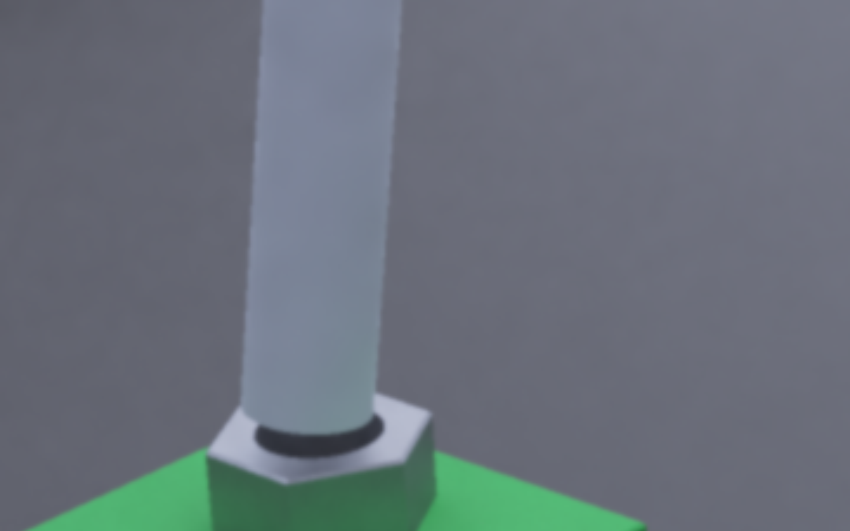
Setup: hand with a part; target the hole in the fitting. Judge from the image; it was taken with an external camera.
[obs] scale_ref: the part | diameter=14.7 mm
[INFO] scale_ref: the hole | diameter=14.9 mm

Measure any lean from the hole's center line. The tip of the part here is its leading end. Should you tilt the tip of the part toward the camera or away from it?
away

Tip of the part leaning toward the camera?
Yes

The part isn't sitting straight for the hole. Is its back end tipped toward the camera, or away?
Away

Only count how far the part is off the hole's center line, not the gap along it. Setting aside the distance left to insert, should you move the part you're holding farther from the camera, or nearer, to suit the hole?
Farther

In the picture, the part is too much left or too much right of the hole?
Too much left

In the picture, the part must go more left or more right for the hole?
More right

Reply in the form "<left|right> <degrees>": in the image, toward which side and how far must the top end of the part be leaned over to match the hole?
left 8

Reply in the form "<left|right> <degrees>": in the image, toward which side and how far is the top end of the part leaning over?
right 8

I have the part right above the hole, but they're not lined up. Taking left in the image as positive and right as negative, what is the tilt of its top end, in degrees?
-8°
